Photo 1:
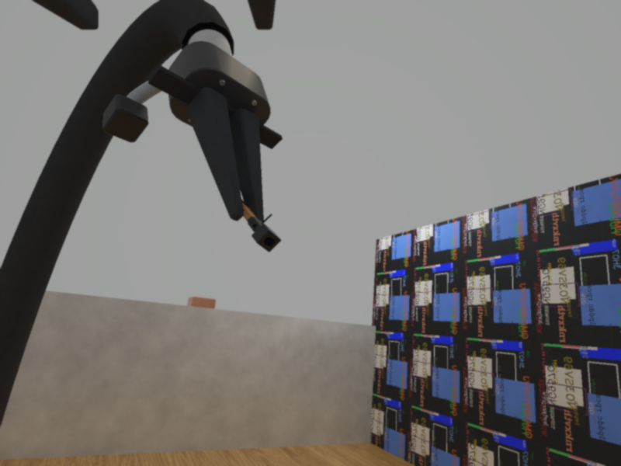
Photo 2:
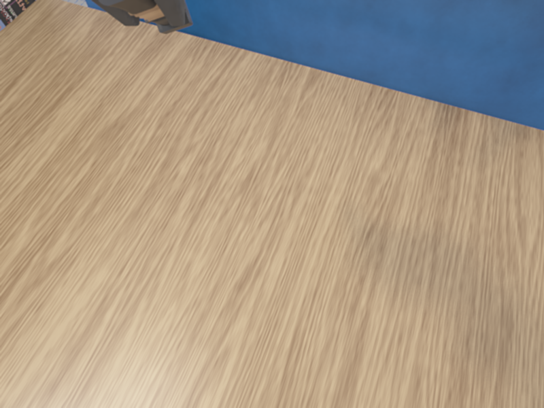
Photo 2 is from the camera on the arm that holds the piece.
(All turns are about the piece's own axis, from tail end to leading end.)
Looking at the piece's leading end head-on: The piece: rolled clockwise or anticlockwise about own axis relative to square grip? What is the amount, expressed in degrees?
Clockwise, 17°

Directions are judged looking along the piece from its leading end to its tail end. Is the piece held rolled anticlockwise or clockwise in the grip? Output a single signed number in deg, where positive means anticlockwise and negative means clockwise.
-17

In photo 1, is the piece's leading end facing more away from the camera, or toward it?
Toward
